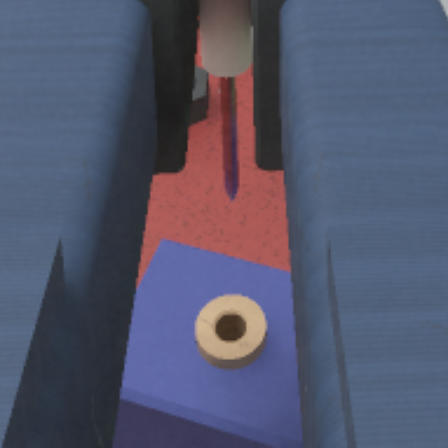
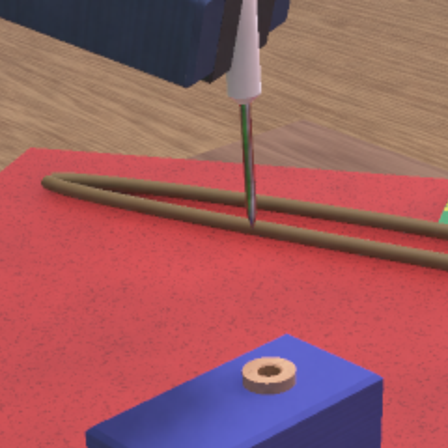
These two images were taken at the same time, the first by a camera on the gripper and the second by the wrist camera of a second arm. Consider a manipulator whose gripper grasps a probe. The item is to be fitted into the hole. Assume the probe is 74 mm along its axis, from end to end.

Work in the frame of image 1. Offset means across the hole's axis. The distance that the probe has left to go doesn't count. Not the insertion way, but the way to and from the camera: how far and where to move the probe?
2 mm farther from the camera
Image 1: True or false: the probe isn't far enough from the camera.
True
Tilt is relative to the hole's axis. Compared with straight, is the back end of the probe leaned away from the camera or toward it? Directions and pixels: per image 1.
Toward the camera
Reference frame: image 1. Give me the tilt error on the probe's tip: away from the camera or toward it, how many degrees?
Away from the camera, 2°
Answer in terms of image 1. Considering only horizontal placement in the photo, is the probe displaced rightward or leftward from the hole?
It's displaced rightward.
